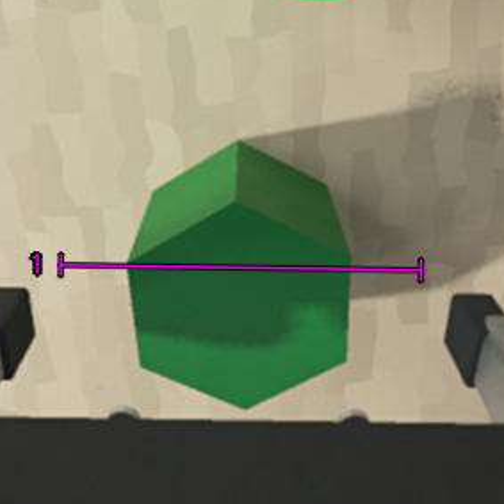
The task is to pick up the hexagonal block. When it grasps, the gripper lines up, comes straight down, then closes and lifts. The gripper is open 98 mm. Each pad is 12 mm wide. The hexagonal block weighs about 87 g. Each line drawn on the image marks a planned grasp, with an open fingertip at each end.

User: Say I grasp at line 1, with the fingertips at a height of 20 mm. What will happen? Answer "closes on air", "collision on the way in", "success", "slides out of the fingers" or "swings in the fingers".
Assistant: success
